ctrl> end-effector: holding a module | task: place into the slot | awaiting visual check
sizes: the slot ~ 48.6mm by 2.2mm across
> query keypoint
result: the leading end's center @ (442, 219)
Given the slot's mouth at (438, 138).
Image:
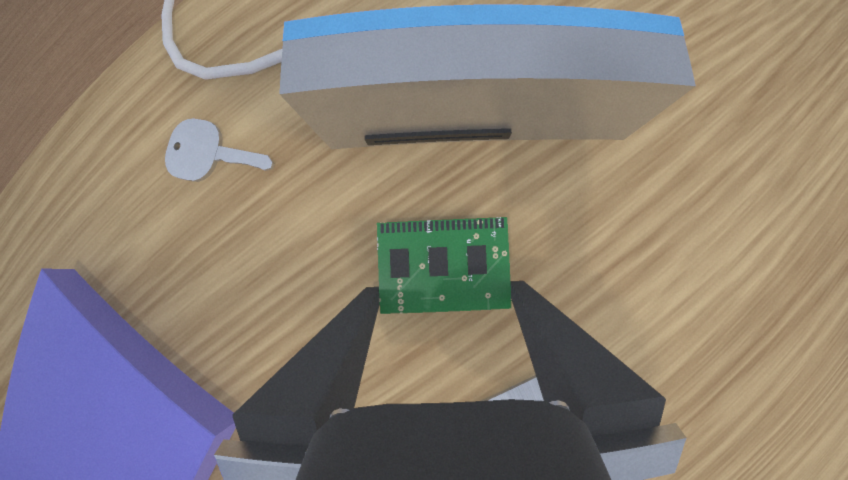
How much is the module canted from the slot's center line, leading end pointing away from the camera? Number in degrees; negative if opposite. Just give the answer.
0

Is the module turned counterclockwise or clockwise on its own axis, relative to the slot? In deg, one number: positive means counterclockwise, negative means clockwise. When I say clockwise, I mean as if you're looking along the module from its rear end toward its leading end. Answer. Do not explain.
0

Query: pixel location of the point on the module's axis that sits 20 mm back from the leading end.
(444, 274)

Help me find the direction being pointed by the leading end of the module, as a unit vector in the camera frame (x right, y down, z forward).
[-0.04, -1.00, 0.07]

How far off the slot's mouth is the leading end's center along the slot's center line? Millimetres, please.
31.1 mm

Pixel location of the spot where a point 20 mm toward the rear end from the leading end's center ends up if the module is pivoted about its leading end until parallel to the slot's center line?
(444, 274)

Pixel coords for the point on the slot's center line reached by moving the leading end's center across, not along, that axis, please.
(442, 219)

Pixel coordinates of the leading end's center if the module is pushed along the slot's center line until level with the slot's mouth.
(438, 138)

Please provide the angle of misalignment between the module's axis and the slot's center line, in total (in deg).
0

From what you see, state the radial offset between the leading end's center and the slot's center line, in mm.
0.2
